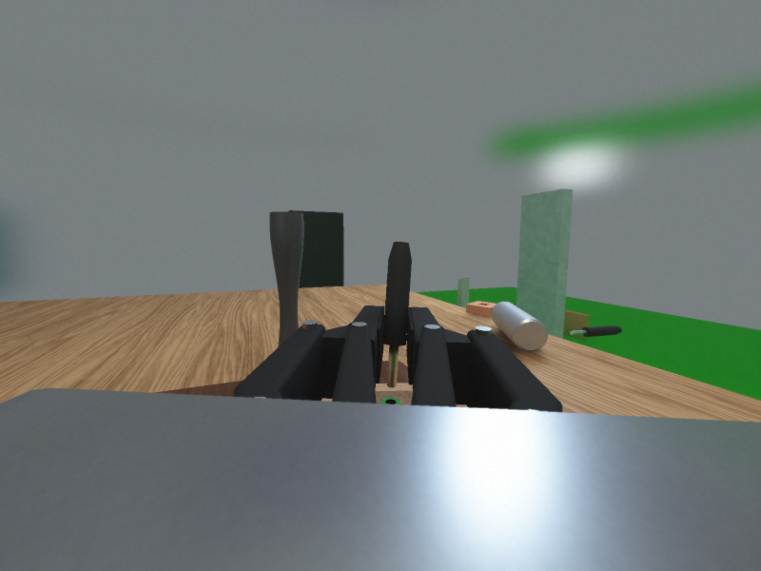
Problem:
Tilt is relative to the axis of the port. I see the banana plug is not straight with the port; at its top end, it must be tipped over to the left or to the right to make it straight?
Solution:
It must be tipped to the left.
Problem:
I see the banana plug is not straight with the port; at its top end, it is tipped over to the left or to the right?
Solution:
It is tipped to the right.
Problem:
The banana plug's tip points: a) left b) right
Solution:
a
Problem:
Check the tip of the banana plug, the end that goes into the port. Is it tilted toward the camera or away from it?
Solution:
Toward the camera
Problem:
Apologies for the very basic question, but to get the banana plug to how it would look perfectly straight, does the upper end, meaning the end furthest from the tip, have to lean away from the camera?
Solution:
No
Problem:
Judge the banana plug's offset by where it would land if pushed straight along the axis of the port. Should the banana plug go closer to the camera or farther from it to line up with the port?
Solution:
Closer
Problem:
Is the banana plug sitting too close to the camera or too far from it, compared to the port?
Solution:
Too far
